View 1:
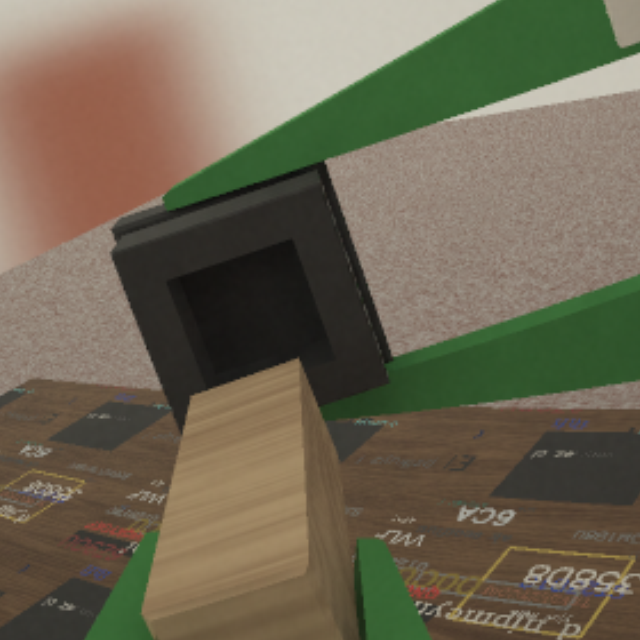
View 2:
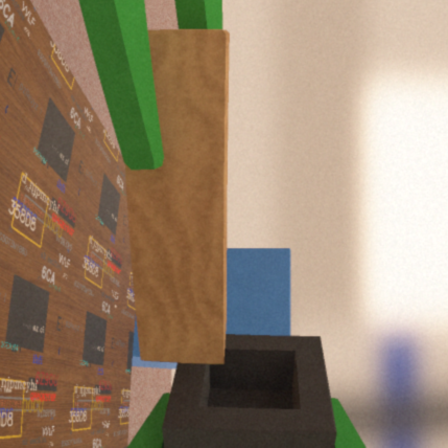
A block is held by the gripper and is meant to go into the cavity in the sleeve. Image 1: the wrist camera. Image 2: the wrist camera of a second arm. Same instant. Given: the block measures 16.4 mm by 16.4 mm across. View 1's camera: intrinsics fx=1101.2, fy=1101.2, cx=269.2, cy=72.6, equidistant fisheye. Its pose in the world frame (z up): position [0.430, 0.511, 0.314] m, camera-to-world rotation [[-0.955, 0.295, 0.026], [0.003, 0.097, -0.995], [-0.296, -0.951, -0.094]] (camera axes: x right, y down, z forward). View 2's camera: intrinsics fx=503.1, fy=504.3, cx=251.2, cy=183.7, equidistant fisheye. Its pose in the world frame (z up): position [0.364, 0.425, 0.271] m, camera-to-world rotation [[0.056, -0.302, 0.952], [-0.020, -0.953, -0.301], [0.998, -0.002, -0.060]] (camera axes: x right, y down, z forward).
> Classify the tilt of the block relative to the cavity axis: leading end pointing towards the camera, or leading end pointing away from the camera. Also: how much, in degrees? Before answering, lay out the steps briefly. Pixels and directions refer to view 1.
If it were straight, the block would be seen about 21° from end-on
It's seen about 21° from end-on
Its rear end leans 21 - 21 = 0°
=> 0 deg
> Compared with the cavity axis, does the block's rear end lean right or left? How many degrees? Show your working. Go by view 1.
Leading end at [265, 425]
50 mm back along its center line: [258, 599]
If it were straight, that would be at [258, 599]
The difference has a component of 0.0 px right
At about 9.85 px/mm, that's 0.0 / 9.85 = 0.0 mm
Its rear end leans asin(0.0 / 50) = 0° that way
=> 0 deg
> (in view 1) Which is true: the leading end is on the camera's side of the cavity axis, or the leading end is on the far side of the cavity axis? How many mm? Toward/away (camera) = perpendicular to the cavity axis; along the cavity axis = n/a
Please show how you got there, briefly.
View 1: leading end at [265, 425], cavity at [251, 321]
View 2: leading end at [186, 341], cavity at [251, 376]
Let g be the gap along the axis, d the offset away from view 1's camera, and s the offset to the right in view 1
s ≈ 3.0 mm
In view 1 it looks 15.0 mm out along the axis: 0.28 g + 0.96 d - 0.03 s = 15.0
In view 2 it looks 6.9 mm out along the axis: 0.77 g + 0.25 d - 0.59 s = 6.9
Solving: g = 6.8 mm, d = 13.7 mm
=> 13.7 mm to the far side
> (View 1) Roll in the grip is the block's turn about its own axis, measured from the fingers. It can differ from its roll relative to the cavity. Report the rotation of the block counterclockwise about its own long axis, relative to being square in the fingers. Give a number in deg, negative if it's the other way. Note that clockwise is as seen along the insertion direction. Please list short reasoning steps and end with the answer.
Across its leading end, its midline runs from [217, 441] to [314, 408]
Square in the fingers, that would run from [213, 423] to [317, 426]
So it's rolled about 23° counterclockwise
=> +23
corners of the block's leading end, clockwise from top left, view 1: [197, 396], [296, 362], [332, 452], [236, 485]
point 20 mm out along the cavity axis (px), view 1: [247, 363]
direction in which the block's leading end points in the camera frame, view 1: [0.01, -0.05, 1.00]
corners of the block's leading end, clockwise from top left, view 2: [156, 320], [223, 322], [220, 364], [144, 361]
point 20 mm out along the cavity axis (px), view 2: [253, 296]
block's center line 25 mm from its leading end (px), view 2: [181, 231]
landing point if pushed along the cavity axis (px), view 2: [187, 366]
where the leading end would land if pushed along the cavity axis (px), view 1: [266, 408]
